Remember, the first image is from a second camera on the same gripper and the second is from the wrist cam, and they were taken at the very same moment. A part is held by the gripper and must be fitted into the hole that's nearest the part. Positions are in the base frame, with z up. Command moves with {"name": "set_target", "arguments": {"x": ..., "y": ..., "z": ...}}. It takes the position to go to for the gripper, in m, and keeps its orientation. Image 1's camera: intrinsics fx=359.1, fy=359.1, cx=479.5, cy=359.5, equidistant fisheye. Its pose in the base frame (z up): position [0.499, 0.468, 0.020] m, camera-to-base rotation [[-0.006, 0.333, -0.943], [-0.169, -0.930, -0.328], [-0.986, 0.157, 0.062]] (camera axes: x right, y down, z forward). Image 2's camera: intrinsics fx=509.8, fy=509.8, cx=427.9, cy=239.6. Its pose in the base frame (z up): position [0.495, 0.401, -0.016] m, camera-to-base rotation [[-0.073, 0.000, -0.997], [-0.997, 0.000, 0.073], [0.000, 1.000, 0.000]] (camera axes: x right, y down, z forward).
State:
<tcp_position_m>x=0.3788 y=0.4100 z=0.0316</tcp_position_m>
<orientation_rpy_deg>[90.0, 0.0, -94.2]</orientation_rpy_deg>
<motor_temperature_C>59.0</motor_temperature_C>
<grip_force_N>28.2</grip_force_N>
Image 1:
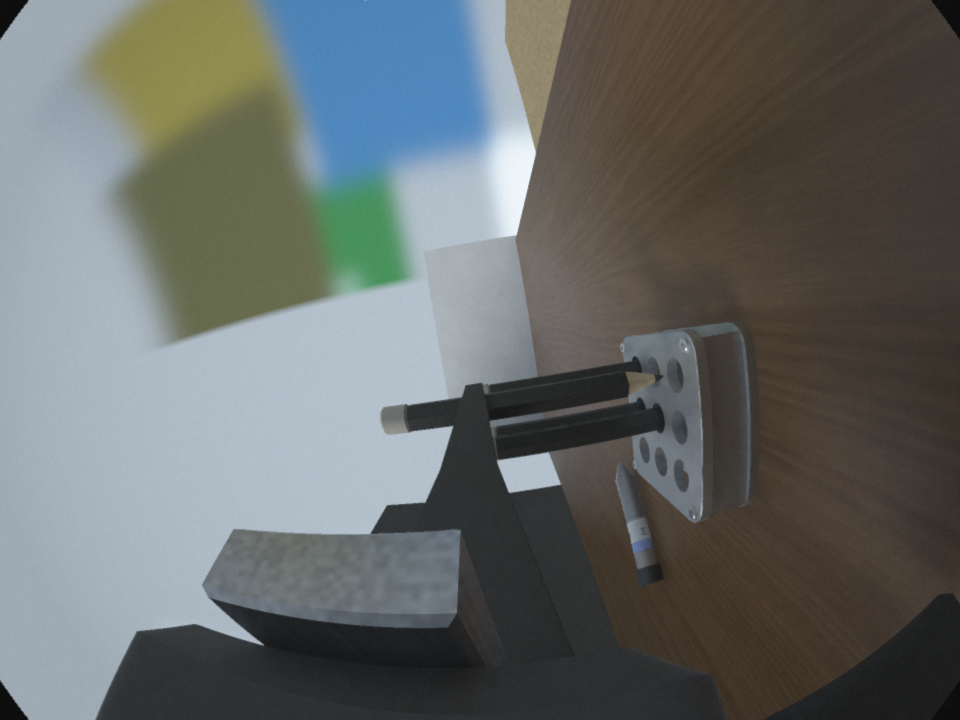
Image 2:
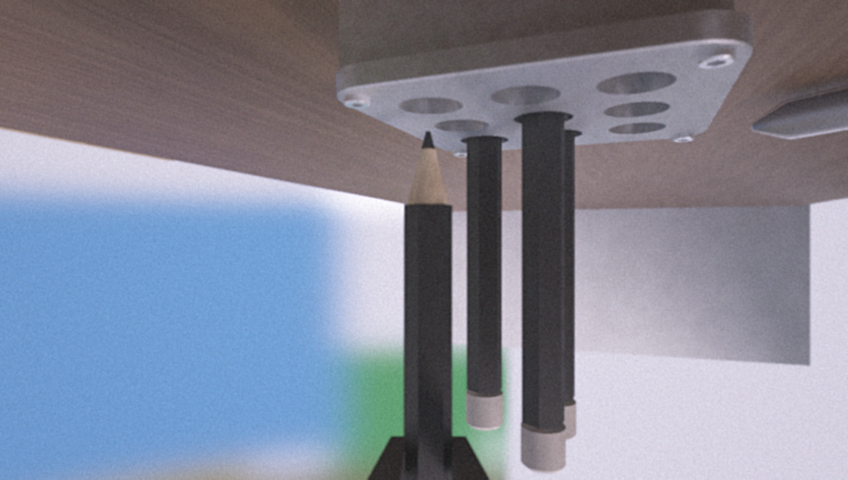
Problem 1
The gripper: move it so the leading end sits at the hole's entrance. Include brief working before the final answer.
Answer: Now at x=0.3788 y=0.4100 z=0.0316
Move by x=-0.0001 y=-0.0006 z=-0.0055
x: 0.3788 - 0.0001 = 0.3787
y: 0.4100 - 0.0006 = 0.4094
z: 0.0316 - 0.0055 = 0.0261
So: {"name": "set_target", "arguments": {"x": 0.3787, "y": 0.4094, "z": 0.0261}}

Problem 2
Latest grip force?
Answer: 28.2 N

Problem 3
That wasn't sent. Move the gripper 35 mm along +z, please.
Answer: {"name": "set_target", "arguments": {"x": 0.3788, "y": 0.4100, "z": 0.0666}}
